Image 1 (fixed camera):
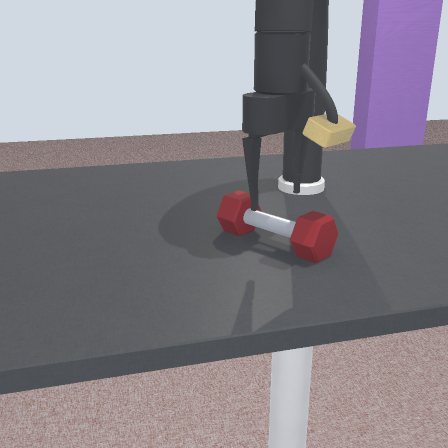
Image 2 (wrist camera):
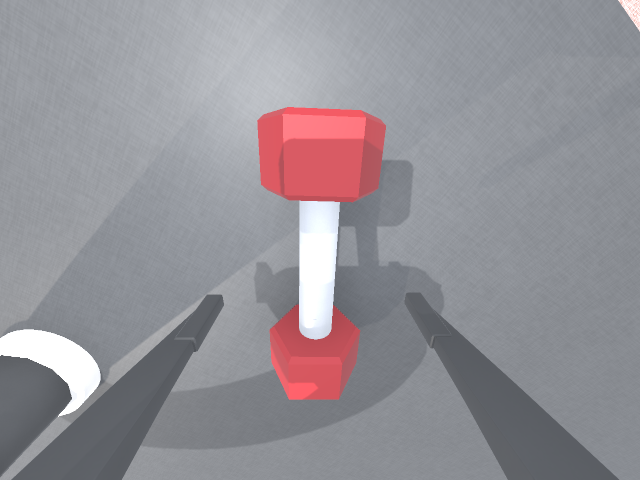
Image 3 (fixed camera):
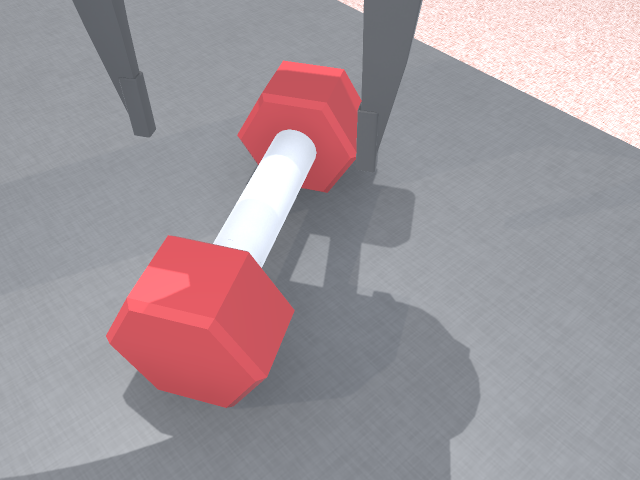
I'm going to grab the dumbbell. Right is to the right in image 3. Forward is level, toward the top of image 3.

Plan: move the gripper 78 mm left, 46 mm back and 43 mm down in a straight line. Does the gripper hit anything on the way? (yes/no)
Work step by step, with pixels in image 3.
Path of the gripper's tip: (252, 148) to (73, 295)
Height above the table: 65 mm to 22 mm
After 62 mm, a finger hits the dumbbell at (246, 254).
Answer: yes
